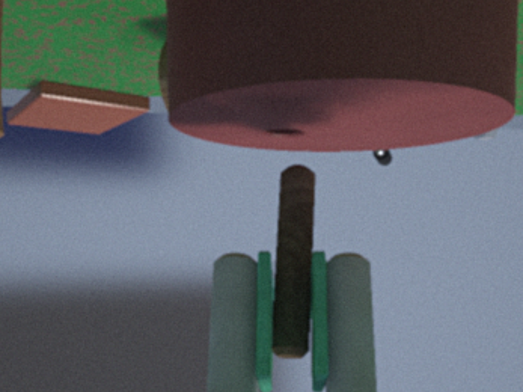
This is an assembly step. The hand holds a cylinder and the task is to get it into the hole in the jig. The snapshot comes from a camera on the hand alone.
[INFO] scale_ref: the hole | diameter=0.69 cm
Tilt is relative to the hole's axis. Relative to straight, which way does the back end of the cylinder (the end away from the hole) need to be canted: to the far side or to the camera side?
Far side
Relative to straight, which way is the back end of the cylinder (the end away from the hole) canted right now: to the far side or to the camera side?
Camera side
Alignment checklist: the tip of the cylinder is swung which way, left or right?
right
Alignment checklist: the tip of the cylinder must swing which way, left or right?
left
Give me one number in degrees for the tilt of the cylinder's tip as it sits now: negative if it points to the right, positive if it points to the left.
-3°
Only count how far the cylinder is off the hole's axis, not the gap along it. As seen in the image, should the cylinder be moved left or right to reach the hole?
Left
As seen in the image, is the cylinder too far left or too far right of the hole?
Too far right
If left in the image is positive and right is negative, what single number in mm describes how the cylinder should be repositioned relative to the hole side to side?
+2.6 mm
